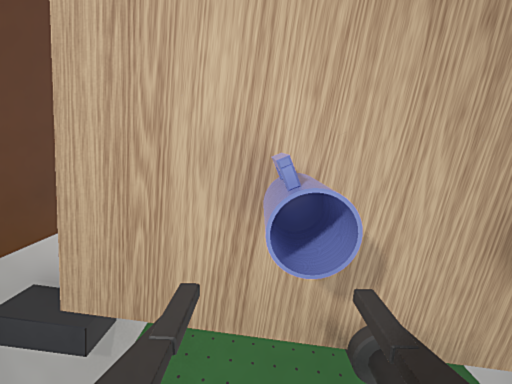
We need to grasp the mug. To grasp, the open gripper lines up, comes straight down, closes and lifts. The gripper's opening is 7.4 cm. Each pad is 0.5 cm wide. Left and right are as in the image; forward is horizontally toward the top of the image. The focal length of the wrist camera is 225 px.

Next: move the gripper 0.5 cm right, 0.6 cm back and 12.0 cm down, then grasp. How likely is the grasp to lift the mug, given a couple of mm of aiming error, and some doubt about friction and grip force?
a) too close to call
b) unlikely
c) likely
c
